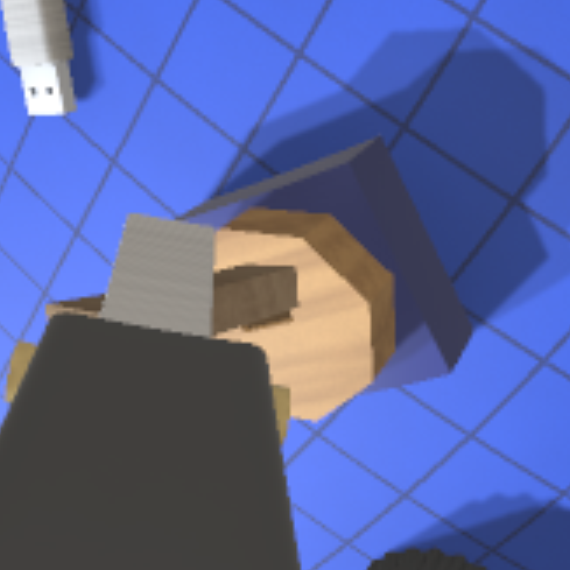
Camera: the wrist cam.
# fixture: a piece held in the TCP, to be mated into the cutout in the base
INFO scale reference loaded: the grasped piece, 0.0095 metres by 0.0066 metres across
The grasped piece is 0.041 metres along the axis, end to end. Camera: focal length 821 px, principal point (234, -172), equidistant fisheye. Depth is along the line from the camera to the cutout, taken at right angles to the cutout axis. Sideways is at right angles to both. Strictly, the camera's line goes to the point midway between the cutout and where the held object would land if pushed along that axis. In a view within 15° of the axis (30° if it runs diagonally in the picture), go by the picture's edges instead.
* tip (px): (270, 285)
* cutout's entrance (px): (259, 307)
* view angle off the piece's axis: 36°
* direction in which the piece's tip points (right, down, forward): [0.59, 0.28, 0.76]
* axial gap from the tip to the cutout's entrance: 11.6 mm
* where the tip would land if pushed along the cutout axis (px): (303, 256)
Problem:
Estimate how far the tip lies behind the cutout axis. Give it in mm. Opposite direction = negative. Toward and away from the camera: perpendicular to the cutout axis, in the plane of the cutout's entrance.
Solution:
-14.6
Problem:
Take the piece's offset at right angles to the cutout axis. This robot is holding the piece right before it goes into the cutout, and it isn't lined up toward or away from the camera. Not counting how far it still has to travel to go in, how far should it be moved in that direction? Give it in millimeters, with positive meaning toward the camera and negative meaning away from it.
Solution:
-14.6 mm
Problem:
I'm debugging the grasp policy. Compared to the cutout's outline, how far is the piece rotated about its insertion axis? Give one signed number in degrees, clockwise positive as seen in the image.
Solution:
15°
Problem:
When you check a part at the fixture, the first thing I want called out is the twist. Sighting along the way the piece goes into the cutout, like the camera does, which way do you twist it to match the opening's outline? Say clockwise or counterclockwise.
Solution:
counterclockwise
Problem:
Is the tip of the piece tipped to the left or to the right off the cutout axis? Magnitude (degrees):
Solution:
14° right
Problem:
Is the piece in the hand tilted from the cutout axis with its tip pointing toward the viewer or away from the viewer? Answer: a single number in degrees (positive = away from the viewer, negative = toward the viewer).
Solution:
+6
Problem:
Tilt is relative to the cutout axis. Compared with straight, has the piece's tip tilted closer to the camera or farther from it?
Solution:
Farther from the camera.
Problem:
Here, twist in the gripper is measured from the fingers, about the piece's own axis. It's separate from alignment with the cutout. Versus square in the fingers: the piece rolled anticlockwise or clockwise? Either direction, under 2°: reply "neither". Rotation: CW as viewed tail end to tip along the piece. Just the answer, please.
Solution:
anticlockwise
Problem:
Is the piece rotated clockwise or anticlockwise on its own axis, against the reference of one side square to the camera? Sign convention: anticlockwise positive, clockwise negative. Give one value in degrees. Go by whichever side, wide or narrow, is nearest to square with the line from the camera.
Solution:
-17
